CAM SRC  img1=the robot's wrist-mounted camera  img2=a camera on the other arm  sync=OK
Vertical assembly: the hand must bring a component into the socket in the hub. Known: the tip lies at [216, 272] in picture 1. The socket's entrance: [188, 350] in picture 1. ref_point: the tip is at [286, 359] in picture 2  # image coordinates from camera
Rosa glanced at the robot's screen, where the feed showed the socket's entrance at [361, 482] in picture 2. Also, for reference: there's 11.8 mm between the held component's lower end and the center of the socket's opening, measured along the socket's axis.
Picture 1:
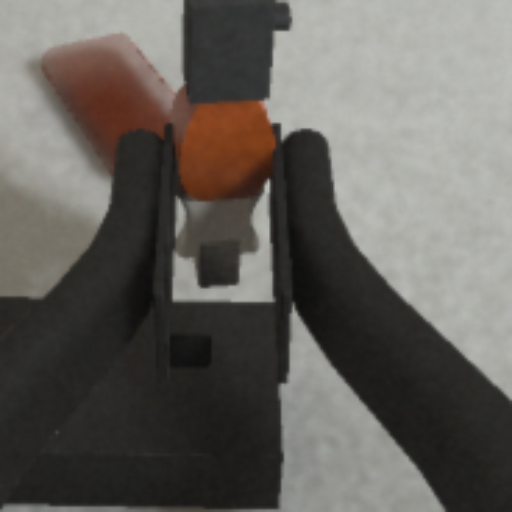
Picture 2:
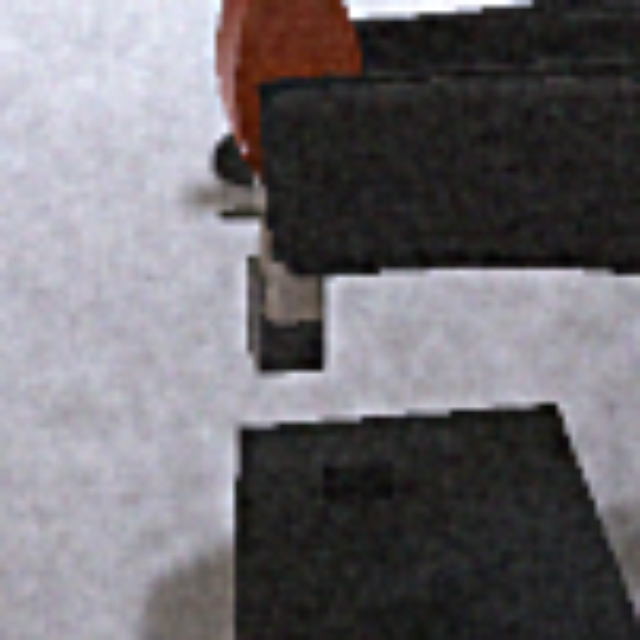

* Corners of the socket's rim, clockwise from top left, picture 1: [165, 333], [211, 334], [210, 368], [163, 367]
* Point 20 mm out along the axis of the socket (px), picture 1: [189, 261]
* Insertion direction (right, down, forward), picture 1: [-0.03, 0.81, 0.58]
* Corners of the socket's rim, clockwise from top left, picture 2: [321, 467], [397, 461], [404, 497], [323, 503]
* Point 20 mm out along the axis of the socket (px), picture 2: [350, 293]
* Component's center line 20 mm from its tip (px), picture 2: [285, 164]
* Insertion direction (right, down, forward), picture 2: [0.05, 0.90, 0.43]
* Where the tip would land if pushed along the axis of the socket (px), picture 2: [294, 466]
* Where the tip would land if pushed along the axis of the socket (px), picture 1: [214, 323]
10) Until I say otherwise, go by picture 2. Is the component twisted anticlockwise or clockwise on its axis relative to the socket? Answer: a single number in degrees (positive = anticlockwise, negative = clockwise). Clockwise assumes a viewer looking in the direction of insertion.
8
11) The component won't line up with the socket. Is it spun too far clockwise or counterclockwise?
It's spun 8° too far counterclockwise.
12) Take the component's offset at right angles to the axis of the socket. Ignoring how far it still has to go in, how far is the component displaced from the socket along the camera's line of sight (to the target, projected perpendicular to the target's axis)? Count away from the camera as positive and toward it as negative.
+4.4 mm
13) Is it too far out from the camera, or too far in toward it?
Too far out from the camera, 4.4 mm.
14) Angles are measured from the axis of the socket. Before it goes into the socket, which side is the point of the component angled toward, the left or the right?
It's angled toward the left.
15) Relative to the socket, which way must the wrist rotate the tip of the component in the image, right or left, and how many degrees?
Right, 4 degrees
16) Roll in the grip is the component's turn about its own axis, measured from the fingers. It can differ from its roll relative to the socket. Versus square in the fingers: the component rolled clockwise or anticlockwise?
Anticlockwise
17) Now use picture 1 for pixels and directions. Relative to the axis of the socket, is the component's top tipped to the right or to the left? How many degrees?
1 degree right
